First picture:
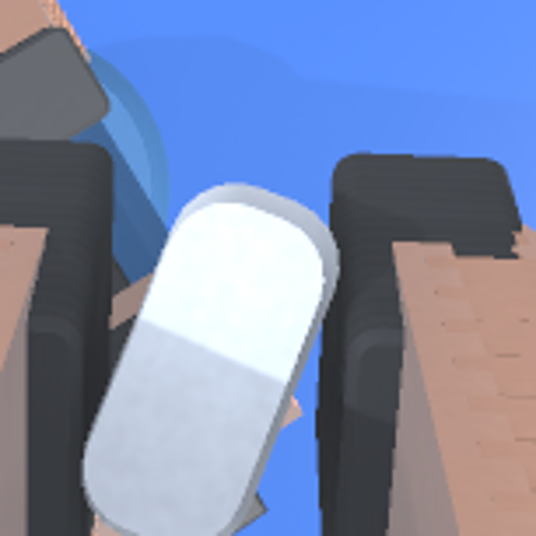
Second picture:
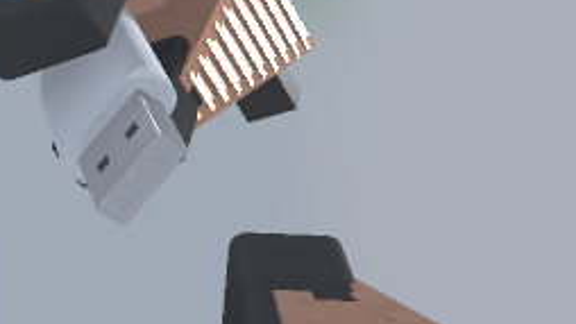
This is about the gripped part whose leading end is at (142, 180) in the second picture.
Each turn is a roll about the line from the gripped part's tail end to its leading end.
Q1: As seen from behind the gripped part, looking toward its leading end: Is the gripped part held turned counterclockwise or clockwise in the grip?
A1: Clockwise
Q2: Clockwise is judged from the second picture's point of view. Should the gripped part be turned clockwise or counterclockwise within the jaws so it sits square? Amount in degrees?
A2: Clockwise, 19.5°
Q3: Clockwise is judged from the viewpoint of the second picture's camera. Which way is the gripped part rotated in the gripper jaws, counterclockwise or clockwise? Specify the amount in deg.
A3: Counterclockwise, 19.5°
